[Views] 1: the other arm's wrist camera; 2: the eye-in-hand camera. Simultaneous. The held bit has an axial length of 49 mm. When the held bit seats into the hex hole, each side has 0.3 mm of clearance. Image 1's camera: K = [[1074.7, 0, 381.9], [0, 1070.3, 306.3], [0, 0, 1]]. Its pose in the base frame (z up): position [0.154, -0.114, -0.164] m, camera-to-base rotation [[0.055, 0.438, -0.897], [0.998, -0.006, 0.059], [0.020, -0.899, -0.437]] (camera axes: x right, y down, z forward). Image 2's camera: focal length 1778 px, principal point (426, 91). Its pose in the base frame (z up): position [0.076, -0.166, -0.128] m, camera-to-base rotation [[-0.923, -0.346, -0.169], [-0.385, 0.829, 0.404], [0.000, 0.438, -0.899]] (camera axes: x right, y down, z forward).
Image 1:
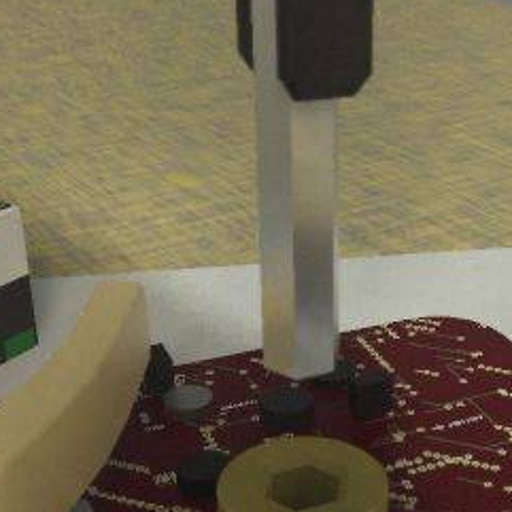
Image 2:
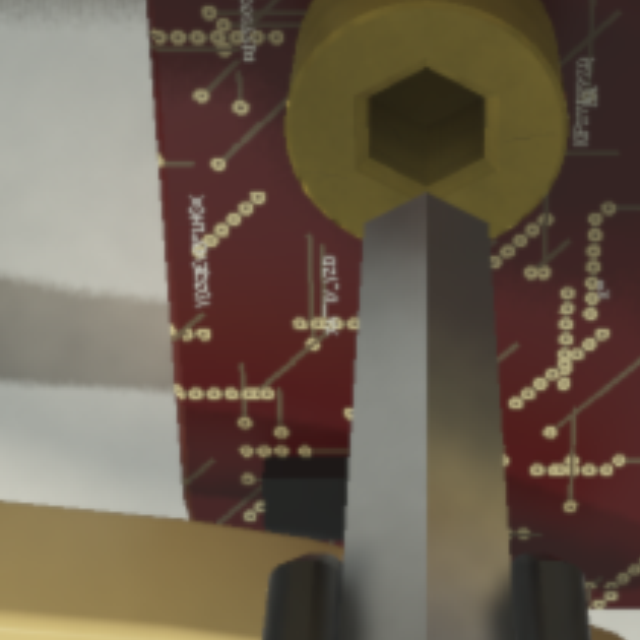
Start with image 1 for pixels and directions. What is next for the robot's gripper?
It's lined up and straight, so guide it straight in.
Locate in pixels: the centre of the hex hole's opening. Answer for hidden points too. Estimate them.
(303, 481)
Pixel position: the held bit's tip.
(301, 363)
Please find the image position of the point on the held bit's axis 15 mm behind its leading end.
(299, 231)
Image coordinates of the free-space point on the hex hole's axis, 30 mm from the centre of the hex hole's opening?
(299, 230)
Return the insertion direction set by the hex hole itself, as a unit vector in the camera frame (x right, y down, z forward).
[-0.02, 0.90, 0.44]
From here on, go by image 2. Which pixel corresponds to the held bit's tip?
(426, 249)
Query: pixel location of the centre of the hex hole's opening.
(426, 134)
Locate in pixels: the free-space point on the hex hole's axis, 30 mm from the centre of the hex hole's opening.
(426, 400)
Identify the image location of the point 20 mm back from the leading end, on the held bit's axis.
(426, 460)
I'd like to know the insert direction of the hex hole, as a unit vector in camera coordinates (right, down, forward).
[0.00, -0.44, 0.90]
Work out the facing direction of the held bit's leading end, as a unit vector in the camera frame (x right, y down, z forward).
[0.00, -0.44, 0.90]
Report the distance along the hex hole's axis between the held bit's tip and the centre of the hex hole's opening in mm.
15.0 mm
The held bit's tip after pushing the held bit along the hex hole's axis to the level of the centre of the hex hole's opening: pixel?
(426, 134)
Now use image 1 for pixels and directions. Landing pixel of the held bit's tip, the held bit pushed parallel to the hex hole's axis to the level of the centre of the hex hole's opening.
(303, 481)
